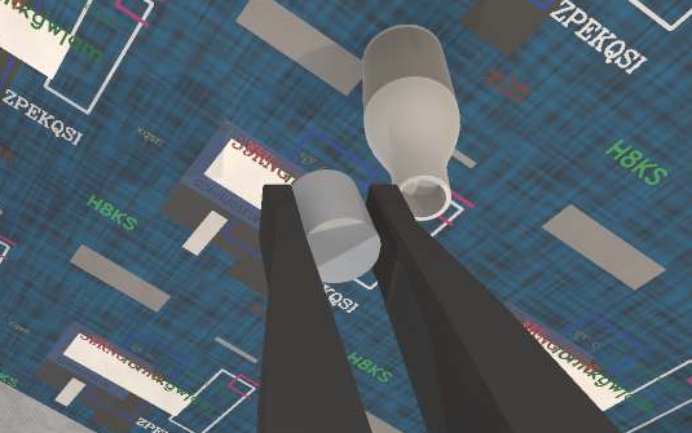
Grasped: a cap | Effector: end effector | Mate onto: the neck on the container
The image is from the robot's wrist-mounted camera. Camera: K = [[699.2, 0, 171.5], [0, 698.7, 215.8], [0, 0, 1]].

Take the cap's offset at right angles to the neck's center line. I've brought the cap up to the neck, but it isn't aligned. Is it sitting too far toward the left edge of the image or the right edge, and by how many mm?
The left edge, 30 mm
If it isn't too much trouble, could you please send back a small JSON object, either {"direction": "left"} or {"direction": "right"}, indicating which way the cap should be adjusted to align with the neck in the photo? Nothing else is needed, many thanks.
{"direction": "right"}
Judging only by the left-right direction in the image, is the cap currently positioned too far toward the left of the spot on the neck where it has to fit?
Yes
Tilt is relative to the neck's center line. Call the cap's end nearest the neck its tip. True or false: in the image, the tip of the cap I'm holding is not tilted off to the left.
False
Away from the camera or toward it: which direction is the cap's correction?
Away from the camera.
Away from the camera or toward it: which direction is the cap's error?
Toward the camera.
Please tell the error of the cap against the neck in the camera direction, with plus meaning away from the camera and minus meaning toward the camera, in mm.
-9 mm
